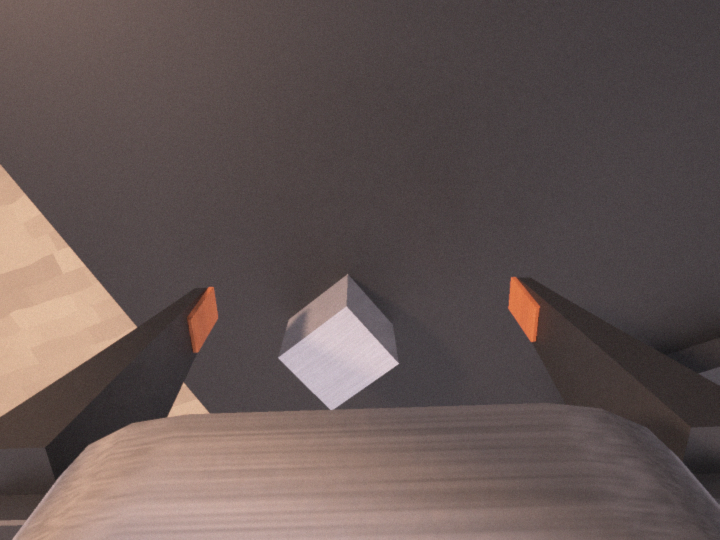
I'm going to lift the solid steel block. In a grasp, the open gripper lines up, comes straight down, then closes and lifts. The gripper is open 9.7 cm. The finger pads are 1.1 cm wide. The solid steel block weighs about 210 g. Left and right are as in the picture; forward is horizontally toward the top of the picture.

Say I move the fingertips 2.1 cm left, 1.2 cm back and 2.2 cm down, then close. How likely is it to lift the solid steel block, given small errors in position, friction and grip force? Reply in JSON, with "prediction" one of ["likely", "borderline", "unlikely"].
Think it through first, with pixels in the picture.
Open fingertips: (179, 308) and (434, 300)
Their height above the table: 1.1 cm
Way in: clear.
The fingers overlap it by 1.9 cm from their tips.
They meet a corner or a slope.
That's too steep for friction to hold.
Answer: {"prediction": "unlikely"}
